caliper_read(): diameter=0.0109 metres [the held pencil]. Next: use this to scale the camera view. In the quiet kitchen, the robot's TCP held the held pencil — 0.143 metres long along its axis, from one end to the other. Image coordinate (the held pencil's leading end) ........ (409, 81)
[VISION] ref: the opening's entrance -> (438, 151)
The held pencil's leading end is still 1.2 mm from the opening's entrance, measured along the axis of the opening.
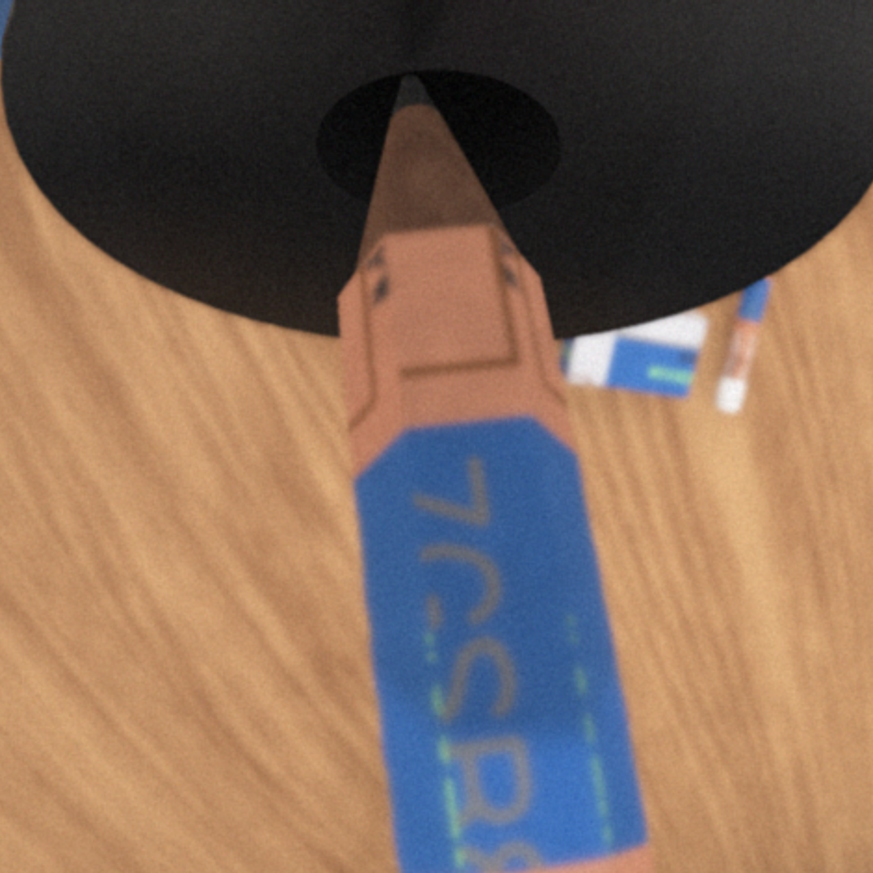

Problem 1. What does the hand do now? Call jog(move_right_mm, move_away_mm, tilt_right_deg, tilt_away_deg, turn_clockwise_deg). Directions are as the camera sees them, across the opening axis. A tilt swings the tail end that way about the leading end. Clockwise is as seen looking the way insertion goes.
jog(2.2, 9.2, -7, 8, 0)
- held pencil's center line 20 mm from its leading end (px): (444, 323)
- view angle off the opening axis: 52 deg
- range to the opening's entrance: 6.6 cm
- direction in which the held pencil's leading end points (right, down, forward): [-0.15, -0.94, 0.31]
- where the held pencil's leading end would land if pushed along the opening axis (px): (410, 68)
